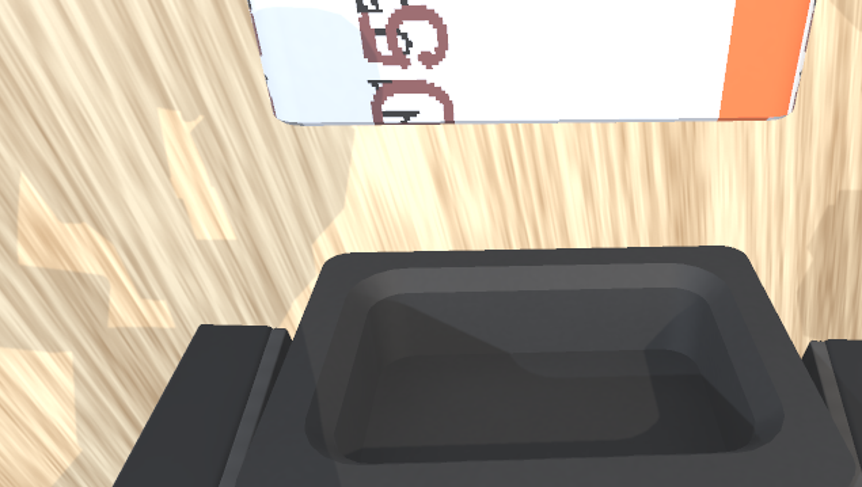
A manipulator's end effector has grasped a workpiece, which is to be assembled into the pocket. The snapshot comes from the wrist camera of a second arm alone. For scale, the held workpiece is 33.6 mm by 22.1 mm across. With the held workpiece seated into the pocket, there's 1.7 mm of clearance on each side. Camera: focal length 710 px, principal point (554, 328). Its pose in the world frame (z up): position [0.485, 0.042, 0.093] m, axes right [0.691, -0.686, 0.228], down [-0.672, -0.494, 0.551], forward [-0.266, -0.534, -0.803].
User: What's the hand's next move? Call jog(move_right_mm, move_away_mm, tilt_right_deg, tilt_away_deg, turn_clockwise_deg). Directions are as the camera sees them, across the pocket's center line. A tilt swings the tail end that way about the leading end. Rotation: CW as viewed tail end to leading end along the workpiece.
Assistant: jog(0.7, -0.3, 0, 0, 0)
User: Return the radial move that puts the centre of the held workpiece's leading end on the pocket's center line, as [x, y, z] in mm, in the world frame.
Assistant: [0.4, -0.4, 0.5]
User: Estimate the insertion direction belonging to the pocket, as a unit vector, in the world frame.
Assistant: [-0.70, -0.71, -0.04]
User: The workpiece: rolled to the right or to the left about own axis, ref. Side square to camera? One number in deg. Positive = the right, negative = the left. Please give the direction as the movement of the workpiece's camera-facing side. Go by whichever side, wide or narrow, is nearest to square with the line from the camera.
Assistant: 1
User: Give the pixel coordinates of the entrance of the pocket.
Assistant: (543, 345)
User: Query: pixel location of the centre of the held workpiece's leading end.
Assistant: (534, 72)
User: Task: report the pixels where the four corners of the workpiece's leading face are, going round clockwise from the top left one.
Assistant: (336, 36), (719, 33), (802, 122), (266, 128)
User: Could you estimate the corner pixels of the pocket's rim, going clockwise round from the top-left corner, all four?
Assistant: (370, 278), (704, 271), (771, 434), (320, 448)
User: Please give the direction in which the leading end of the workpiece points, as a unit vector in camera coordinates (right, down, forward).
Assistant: [-0.01, 0.81, 0.59]
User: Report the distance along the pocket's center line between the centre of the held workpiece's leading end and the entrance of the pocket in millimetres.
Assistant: 25.7 mm
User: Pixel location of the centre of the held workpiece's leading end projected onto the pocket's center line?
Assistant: (542, 73)
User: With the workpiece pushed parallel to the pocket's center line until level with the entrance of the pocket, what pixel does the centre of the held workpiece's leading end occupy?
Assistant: (536, 343)
